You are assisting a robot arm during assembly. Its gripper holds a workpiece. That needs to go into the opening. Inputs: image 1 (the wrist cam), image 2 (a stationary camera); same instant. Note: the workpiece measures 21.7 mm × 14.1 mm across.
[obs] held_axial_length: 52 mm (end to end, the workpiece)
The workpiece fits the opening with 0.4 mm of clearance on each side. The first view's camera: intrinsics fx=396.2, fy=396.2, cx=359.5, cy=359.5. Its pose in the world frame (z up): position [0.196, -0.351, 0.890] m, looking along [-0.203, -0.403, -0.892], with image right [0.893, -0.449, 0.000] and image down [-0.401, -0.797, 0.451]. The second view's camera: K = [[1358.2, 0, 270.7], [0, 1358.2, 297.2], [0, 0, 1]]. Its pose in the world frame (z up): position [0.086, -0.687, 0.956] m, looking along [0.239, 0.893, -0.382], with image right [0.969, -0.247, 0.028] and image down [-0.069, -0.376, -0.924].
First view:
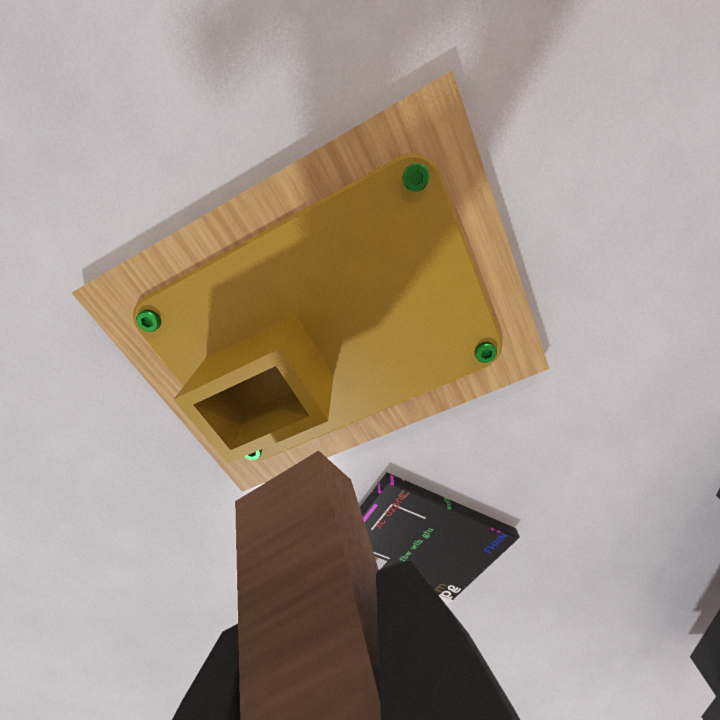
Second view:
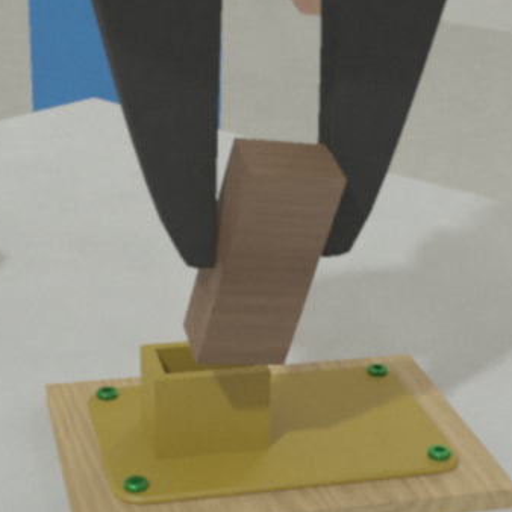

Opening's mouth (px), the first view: (251, 410)
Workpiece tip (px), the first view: (295, 489)
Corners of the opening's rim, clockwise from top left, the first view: (192, 404), (275, 365), (309, 416), (230, 450)
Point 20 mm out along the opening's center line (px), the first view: (225, 470)
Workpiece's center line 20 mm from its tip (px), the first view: (310, 578)
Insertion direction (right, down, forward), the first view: [0.00, -0.45, 0.89]
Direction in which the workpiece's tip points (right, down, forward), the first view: [-0.26, -0.58, 0.77]
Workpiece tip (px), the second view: (233, 345)
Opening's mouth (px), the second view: (204, 357)
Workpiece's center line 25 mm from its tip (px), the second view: (259, 260)
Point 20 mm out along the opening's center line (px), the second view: (205, 283)
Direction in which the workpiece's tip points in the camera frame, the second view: [-0.25, 0.79, 0.56]
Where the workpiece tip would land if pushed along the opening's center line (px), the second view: (232, 386)
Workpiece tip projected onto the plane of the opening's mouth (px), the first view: (301, 457)

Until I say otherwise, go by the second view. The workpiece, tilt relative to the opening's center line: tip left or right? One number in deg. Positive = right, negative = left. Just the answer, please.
-13

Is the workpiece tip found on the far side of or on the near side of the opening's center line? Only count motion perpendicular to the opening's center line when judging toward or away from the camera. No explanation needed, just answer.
Near side

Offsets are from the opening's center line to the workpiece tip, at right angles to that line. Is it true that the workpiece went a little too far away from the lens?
No

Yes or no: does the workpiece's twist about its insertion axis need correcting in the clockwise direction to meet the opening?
Yes

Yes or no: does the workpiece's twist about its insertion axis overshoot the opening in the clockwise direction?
No

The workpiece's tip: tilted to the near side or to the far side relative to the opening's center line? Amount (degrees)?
Far side, 13°

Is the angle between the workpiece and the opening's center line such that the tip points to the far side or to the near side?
Far side
